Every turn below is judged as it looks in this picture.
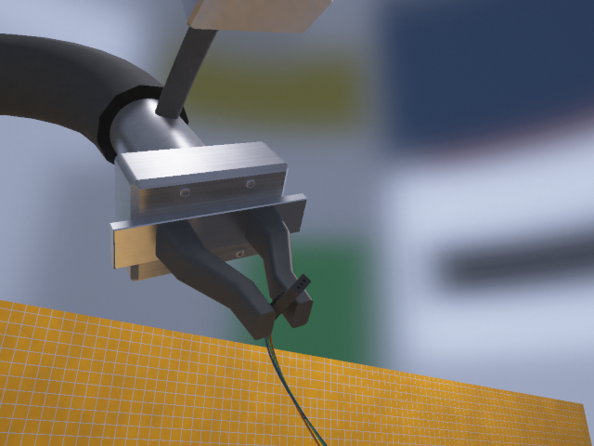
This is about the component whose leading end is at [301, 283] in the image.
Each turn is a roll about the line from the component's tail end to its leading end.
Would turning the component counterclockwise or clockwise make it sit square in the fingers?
clockwise
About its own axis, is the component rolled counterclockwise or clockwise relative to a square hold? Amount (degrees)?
29° counterclockwise
